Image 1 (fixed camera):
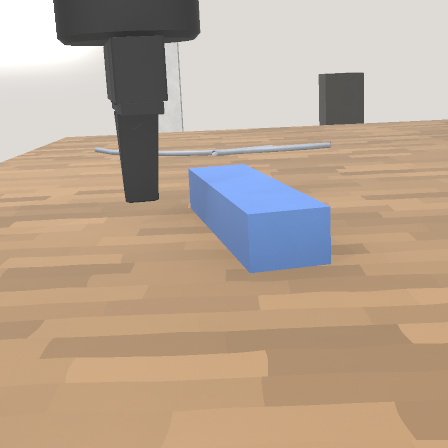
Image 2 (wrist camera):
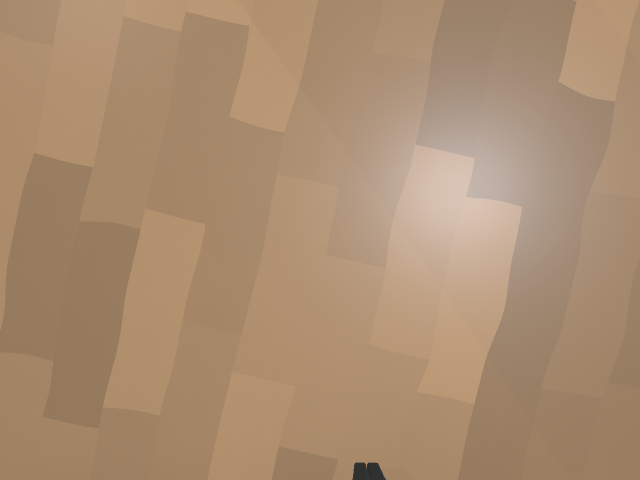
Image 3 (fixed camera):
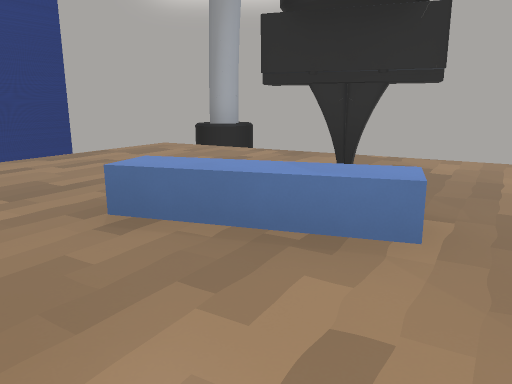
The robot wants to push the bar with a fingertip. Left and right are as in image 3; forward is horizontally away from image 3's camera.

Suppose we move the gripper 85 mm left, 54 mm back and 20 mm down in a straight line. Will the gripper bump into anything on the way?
Yes.
